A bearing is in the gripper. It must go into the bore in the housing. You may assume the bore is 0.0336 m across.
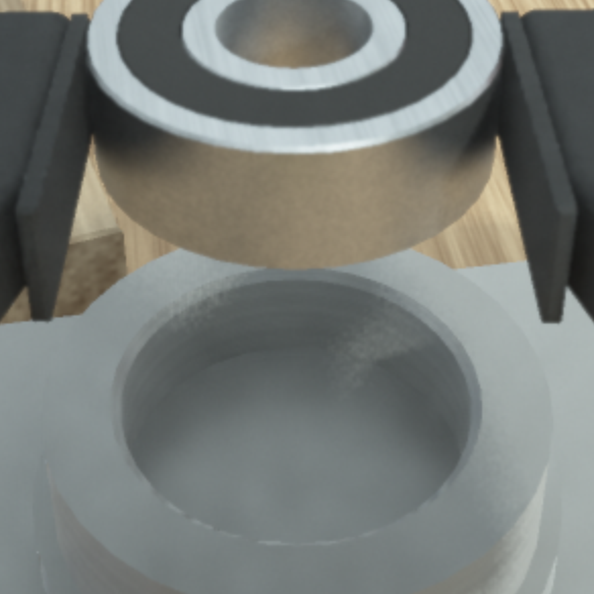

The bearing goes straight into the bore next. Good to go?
Yes. It's lined up and straight, so push it straight in.
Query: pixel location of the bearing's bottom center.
(294, 137)
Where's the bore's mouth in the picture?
(295, 390)
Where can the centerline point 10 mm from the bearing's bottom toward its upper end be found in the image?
(293, 35)
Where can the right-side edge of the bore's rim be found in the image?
(470, 390)
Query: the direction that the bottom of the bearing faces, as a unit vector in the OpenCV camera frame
[0.02, 0.85, 0.53]
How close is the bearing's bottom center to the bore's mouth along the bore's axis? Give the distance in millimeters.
29.8 mm
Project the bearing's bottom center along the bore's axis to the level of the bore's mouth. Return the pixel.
(295, 390)
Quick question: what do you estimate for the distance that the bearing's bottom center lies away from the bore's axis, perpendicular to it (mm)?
0.0
